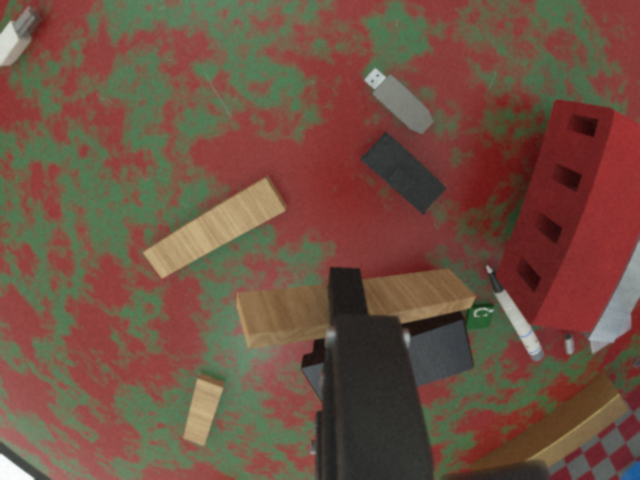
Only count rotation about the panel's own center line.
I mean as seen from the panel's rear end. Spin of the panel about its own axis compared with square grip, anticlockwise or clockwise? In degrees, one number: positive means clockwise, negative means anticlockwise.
0
